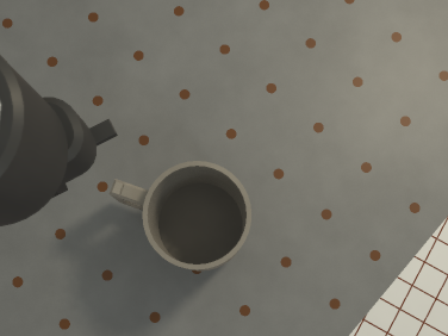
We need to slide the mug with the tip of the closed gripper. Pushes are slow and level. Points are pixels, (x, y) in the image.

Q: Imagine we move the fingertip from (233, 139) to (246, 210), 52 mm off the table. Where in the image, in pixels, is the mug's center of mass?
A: (191, 218)

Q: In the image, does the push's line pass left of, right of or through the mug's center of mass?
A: Right of it

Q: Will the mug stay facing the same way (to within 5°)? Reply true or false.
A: false
